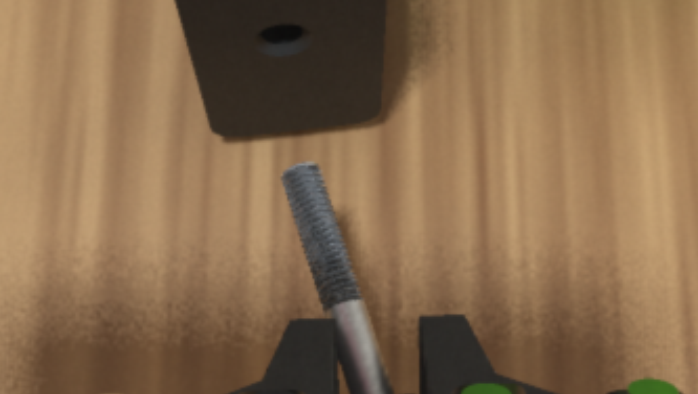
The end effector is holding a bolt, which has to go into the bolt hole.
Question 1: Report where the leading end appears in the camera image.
[299, 171]
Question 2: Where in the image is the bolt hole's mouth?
[283, 40]
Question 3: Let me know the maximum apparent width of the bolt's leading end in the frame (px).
40 px
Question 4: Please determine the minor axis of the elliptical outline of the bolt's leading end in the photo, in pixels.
17 px
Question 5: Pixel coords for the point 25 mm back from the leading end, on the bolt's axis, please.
[363, 365]
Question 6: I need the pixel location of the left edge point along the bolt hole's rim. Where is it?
[262, 42]
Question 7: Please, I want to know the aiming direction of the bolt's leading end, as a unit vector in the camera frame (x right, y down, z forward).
[-0.30, -0.91, 0.28]
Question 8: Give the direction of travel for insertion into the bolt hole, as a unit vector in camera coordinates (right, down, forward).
[-0.13, -0.95, 0.28]
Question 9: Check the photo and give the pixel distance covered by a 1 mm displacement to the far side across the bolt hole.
4.3
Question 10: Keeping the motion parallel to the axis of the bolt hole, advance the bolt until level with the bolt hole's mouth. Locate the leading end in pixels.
[283, 43]
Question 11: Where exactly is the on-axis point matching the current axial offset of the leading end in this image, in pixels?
[299, 169]
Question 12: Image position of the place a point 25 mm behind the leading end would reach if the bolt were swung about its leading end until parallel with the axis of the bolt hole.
[325, 374]
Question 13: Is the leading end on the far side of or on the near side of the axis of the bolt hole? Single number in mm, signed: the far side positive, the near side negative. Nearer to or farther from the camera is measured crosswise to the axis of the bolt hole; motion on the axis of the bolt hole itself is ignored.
0.7
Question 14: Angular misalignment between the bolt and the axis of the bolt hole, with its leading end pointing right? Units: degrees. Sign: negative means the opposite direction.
-10
